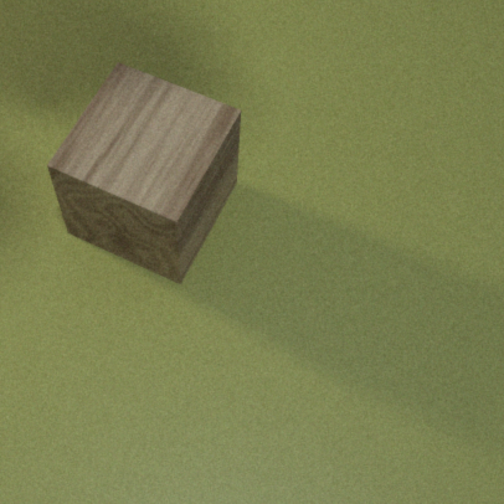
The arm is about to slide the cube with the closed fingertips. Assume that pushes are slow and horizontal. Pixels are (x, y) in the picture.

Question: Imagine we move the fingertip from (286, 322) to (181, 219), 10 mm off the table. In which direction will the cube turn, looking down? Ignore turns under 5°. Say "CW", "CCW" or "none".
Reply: none
